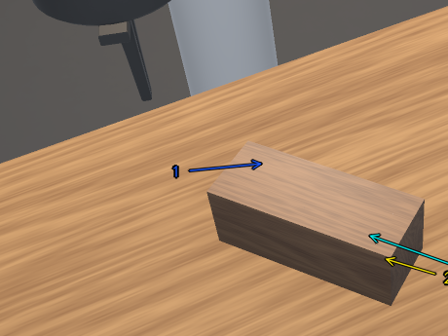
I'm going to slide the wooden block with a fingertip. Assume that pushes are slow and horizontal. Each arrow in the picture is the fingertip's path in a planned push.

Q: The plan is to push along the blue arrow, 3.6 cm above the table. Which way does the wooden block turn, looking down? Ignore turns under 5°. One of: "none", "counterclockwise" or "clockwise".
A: clockwise
